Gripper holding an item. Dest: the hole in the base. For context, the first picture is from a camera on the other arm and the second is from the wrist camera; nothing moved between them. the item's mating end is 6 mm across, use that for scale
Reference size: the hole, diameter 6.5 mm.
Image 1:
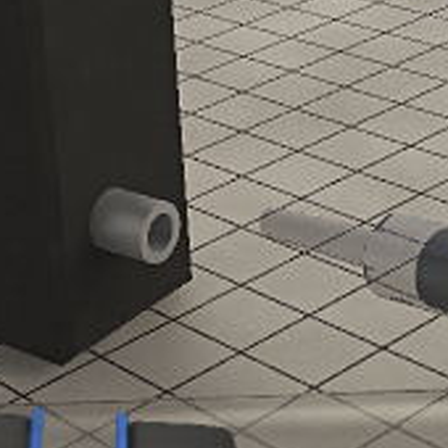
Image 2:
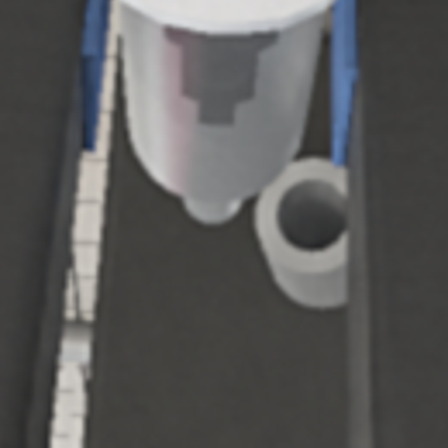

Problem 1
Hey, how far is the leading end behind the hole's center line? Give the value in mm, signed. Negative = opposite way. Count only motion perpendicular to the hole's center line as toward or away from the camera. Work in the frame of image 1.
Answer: 4
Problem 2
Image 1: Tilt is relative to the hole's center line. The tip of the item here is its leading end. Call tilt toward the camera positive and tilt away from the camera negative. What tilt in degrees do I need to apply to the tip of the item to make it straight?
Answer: +10°
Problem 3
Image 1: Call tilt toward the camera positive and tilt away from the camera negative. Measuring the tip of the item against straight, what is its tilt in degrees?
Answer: -10°
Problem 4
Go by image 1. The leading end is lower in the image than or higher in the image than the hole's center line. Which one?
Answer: higher
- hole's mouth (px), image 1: (160, 233)
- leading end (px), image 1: (270, 220)
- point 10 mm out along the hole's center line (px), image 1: (211, 248)
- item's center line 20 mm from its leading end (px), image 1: (370, 248)
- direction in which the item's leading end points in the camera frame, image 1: [-0.64, -0.16, 0.76]
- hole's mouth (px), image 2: (312, 215)
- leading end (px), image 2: (212, 192)
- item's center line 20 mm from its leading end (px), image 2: (215, 128)
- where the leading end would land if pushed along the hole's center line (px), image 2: (238, 255)
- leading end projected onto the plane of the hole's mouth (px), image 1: (183, 197)
